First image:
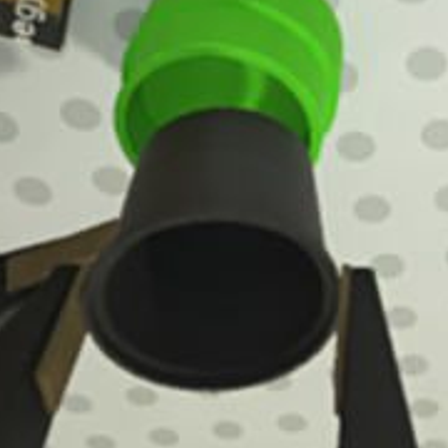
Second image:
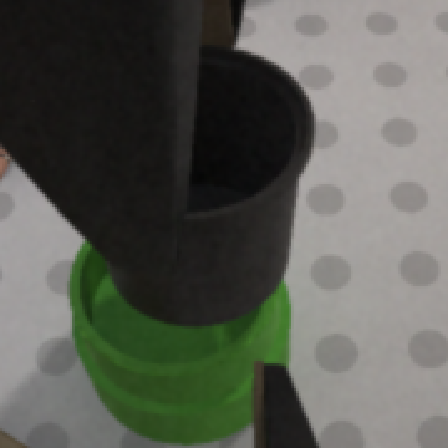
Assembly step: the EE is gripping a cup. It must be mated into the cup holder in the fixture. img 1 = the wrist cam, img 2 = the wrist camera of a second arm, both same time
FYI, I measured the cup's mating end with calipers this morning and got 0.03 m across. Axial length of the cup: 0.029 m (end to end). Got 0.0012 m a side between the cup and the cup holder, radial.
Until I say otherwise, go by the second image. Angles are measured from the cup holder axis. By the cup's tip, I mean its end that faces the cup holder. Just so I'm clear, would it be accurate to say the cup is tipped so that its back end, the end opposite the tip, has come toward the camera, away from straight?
No

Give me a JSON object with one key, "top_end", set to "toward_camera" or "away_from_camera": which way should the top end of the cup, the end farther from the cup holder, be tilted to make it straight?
{"top_end": "toward_camera"}

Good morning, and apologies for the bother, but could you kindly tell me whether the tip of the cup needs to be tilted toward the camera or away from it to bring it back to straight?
Away

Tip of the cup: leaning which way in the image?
Left

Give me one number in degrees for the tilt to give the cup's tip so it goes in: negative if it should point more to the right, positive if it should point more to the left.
-2°

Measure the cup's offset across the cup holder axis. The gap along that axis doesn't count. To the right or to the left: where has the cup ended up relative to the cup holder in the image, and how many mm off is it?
To the right, 5 mm

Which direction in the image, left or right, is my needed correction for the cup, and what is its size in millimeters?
Left, 5 mm
